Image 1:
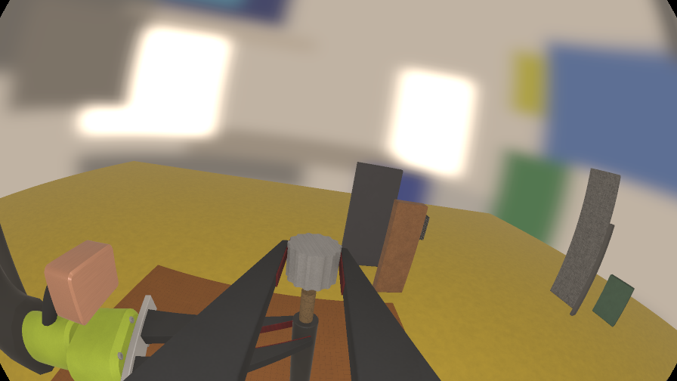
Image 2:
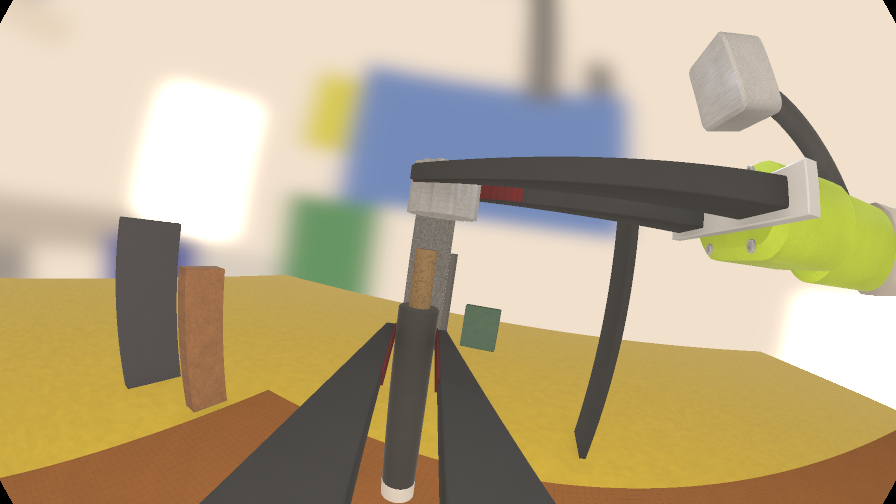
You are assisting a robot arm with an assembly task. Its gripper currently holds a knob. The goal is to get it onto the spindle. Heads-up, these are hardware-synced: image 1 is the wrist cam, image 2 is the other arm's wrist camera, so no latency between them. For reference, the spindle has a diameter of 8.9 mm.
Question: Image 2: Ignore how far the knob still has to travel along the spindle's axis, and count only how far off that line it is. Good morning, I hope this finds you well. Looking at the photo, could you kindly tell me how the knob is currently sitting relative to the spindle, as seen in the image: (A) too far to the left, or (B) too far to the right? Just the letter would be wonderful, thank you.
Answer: B

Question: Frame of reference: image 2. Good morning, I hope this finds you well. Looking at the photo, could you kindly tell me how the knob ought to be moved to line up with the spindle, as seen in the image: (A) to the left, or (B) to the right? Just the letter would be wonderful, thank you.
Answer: A

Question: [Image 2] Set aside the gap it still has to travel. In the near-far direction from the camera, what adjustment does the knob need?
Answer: Move it farther from the camera.

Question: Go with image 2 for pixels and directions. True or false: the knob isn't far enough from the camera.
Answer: True

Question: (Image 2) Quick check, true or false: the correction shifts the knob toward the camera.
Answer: False
